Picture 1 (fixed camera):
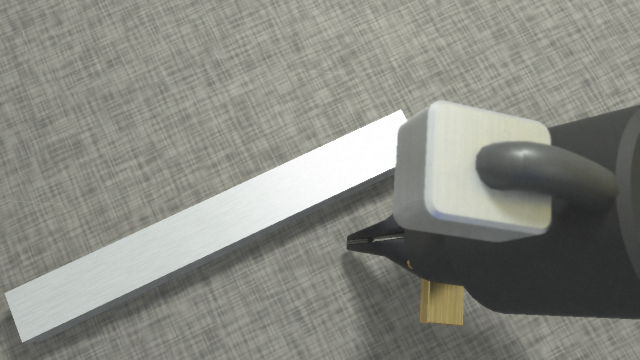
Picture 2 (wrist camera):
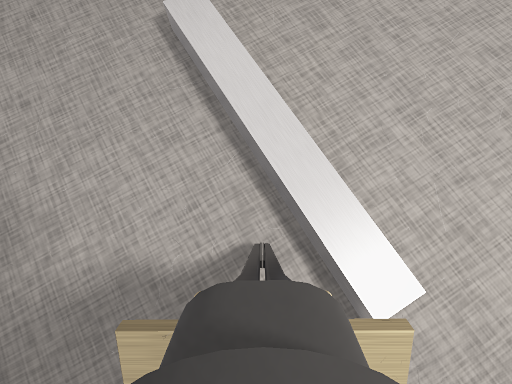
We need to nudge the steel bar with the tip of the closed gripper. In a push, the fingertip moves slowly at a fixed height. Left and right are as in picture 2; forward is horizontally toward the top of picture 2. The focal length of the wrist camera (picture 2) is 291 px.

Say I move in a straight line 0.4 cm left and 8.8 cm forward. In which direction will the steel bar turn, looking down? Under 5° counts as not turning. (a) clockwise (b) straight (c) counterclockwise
b
